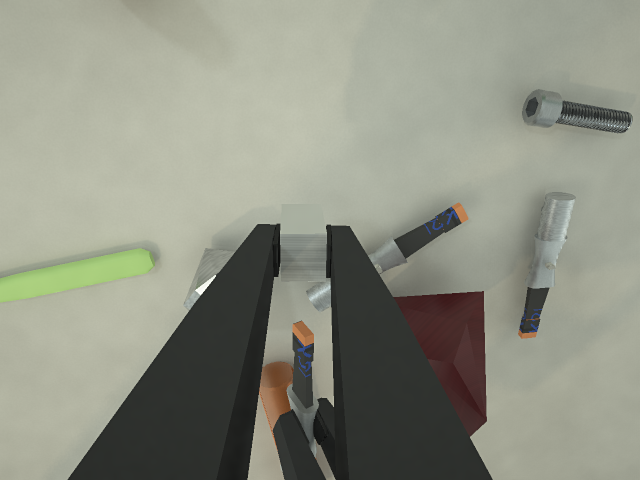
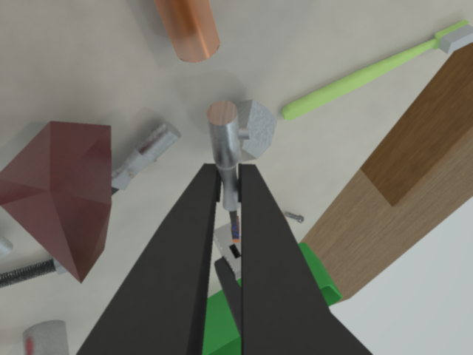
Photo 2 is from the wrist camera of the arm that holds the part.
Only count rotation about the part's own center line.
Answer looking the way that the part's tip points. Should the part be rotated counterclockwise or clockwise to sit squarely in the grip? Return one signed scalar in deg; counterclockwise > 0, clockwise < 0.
0

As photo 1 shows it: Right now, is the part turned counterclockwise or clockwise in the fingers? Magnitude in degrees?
0°

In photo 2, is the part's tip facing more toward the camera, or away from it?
away

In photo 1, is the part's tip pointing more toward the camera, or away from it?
toward
